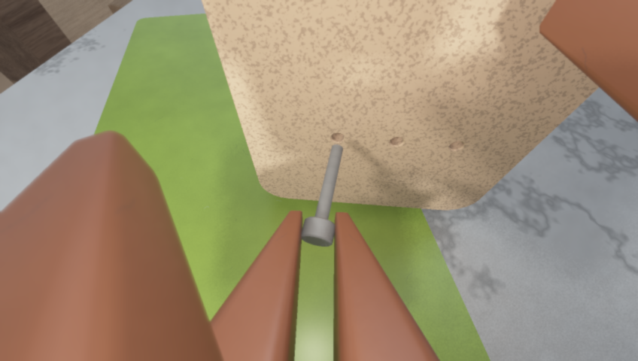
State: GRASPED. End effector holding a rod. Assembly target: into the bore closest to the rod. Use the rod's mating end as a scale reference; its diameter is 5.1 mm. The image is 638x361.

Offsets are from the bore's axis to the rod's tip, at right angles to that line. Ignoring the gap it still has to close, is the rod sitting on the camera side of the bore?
Yes
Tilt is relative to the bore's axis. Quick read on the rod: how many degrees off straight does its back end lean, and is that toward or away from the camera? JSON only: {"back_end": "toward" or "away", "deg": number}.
{"back_end": "away", "deg": 5}
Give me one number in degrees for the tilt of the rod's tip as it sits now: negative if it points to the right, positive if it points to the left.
-8°
